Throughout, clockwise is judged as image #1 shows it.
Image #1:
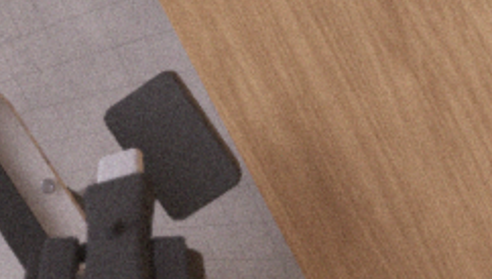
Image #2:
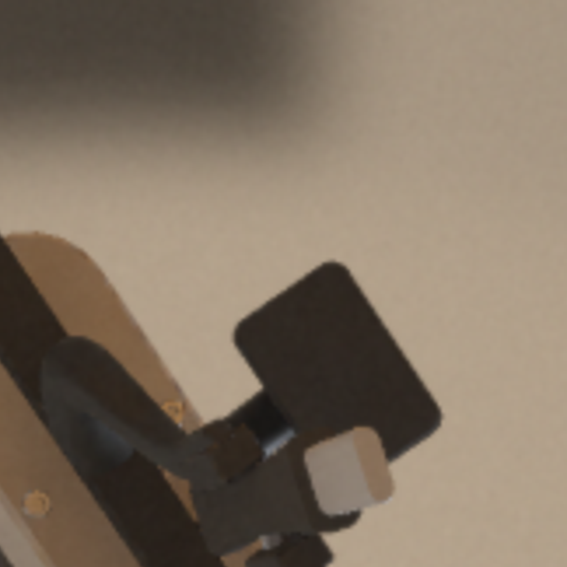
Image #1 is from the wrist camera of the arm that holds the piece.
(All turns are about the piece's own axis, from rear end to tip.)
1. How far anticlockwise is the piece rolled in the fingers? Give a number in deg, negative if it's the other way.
16.5

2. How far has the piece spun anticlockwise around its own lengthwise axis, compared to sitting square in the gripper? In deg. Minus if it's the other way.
16.5
